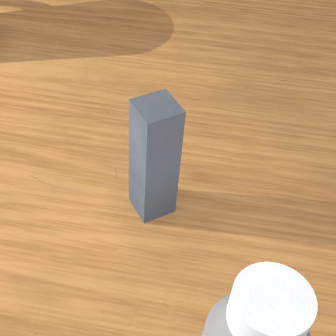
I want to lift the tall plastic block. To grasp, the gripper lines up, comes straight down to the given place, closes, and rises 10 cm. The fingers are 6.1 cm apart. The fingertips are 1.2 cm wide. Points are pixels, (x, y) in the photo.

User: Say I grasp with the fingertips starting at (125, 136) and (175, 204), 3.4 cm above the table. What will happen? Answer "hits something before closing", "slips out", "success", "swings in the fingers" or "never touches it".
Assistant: success
